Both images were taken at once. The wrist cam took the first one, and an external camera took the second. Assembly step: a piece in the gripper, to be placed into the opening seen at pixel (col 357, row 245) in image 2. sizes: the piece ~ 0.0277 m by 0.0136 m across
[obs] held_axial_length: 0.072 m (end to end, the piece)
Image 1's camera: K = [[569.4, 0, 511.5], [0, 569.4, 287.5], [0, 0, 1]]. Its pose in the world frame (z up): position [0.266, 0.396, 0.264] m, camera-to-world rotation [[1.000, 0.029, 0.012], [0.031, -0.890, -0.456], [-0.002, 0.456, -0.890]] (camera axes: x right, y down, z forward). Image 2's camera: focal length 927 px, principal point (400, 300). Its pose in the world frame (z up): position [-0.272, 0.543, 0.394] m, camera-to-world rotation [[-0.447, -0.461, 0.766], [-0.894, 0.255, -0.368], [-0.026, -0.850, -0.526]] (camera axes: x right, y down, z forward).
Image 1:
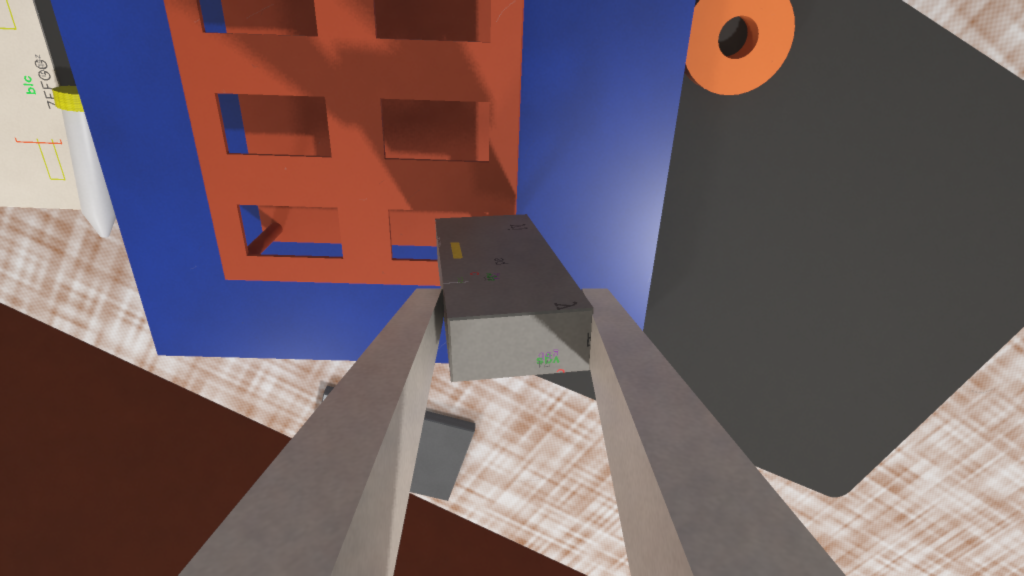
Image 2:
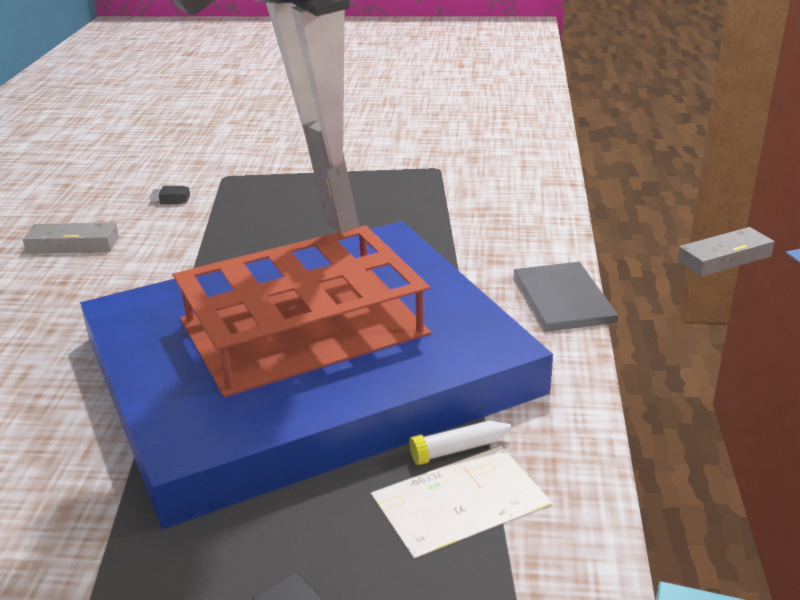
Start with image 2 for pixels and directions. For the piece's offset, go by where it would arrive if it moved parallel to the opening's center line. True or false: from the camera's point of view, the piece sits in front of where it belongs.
False
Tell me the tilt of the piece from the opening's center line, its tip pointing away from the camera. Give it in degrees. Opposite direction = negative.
-6
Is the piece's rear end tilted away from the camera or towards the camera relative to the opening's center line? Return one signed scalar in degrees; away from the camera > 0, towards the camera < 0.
6
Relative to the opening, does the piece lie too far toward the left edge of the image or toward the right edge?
It lies too far toward the left edge.
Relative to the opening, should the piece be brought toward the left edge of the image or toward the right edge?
It should be brought toward the right edge.
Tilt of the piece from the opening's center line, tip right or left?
Right
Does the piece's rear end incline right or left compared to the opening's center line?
Left
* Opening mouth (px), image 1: (439, 236)
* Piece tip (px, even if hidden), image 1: (481, 237)
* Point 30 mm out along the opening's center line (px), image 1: (426, 277)
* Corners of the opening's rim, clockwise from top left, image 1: (388, 209), (488, 212), (487, 263), (391, 260)
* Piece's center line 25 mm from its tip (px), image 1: (492, 264)
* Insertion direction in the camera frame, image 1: [0.00, -0.46, 0.89]
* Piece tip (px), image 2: (342, 225)
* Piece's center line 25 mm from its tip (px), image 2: (334, 191)
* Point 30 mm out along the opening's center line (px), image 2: (354, 205)
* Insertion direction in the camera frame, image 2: [0.03, 0.85, 0.53]
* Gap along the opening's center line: 10.3 mm
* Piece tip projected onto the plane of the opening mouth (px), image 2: (342, 238)
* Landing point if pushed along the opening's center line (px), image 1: (483, 225)
